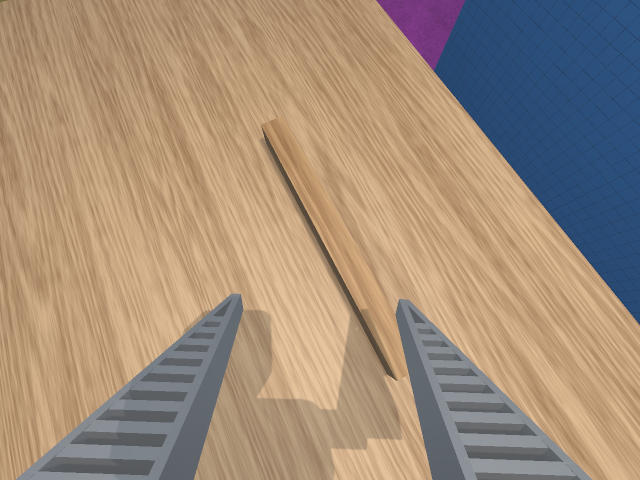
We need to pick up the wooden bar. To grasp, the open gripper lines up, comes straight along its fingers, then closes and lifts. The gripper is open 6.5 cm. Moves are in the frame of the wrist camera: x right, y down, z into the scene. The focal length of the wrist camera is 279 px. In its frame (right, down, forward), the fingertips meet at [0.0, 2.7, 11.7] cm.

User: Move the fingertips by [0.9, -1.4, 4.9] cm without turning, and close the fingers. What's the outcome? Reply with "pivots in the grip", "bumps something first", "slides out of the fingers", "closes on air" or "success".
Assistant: closes on air

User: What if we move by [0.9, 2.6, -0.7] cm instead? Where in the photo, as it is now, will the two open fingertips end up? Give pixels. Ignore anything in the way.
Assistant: [260, 372] and [425, 378]

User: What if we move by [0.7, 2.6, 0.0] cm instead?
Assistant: [259, 364] and [415, 369]

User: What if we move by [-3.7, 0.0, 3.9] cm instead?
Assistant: [196, 286] and [312, 290]

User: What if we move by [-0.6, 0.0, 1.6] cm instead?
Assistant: [240, 294] and [376, 298]

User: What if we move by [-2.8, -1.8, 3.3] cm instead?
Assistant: [206, 255] and [327, 259]

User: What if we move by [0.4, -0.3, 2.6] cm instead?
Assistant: [264, 284] and [391, 288]

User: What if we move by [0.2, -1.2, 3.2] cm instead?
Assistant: [263, 265] and [385, 269]

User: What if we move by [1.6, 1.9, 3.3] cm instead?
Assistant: [288, 323] and [409, 327]
